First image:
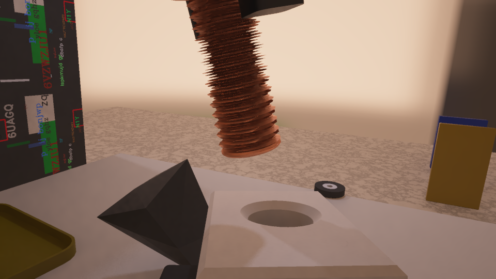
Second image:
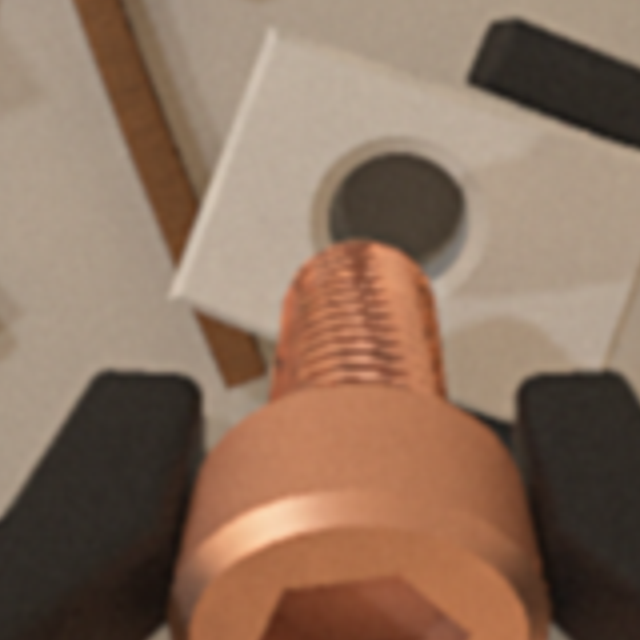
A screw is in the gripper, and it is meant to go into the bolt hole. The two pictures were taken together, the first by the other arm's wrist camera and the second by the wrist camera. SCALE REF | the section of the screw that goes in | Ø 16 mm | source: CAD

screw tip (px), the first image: (251, 147)
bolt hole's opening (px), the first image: (280, 212)
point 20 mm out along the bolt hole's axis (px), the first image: (282, 135)
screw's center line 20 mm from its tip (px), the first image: (235, 69)
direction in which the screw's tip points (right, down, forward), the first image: [0.20, 0.95, 0.25]
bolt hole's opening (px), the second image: (398, 223)
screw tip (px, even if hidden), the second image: (359, 306)
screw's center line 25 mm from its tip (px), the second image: (359, 429)
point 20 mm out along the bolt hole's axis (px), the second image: (393, 246)
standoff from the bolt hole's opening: 17 mm
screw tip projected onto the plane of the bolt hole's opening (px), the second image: (366, 280)
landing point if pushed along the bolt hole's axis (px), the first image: (250, 211)
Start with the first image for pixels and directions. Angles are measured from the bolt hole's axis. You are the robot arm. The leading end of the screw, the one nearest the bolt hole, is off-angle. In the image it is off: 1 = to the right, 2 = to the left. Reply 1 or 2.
1
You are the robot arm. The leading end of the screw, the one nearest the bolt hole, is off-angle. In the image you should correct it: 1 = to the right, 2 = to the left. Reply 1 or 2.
2
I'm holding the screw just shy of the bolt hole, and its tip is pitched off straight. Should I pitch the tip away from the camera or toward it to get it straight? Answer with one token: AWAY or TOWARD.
TOWARD
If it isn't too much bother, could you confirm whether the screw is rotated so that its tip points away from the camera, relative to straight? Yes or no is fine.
Yes
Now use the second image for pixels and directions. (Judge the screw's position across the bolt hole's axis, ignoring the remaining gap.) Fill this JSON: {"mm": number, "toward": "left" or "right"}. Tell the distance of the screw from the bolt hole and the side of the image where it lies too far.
{"mm": 4, "toward": "left"}
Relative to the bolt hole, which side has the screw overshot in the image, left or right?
Left
